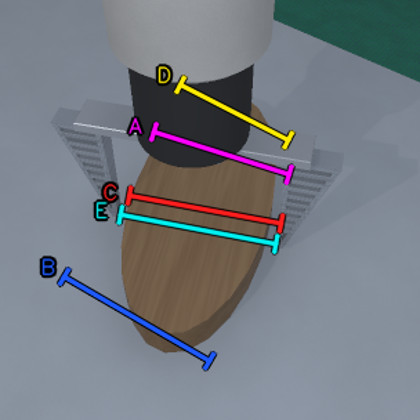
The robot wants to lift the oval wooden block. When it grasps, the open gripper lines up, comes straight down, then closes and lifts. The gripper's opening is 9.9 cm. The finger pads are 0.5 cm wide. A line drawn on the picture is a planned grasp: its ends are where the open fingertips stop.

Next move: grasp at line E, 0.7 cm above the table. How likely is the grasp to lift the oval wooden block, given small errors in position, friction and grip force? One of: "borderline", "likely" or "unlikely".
likely
